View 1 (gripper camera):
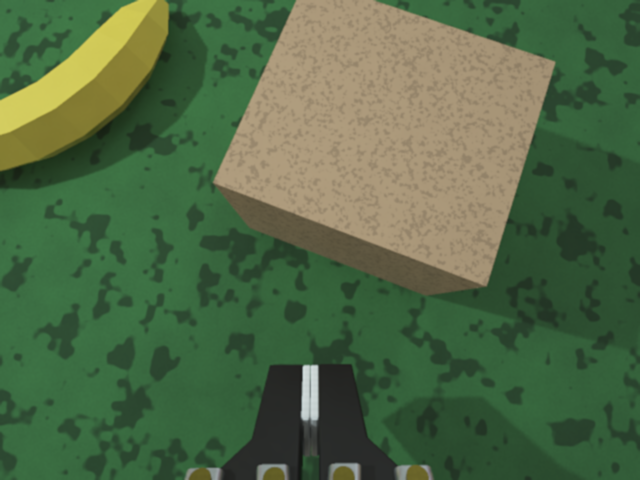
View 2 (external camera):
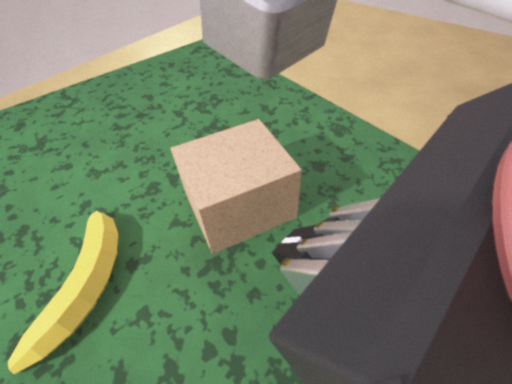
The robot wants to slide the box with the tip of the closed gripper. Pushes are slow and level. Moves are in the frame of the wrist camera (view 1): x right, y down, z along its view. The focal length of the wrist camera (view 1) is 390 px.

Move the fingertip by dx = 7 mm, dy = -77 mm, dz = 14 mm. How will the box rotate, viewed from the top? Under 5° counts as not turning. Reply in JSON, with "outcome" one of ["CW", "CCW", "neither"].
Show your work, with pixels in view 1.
The push goes from (311, 383) to (333, 132).
In view 1, it goes mostly up.
The center of mass is at (375, 159). Projected to the push's height, it's at (378, 151).
The push's line passes left of the center of mass.
Pushing up, left of the center of mass, turns it clockwise.
Answer: {"outcome": "CW"}
